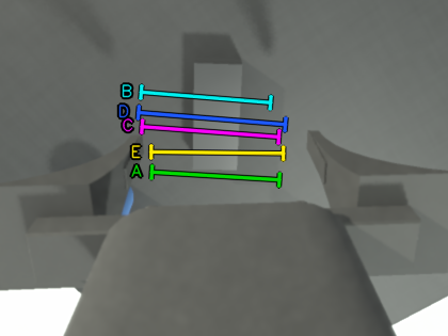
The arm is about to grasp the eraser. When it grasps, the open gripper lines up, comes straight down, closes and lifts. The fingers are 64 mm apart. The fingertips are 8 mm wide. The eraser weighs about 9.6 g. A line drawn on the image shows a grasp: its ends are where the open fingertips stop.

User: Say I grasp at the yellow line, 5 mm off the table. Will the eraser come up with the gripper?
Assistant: Yes
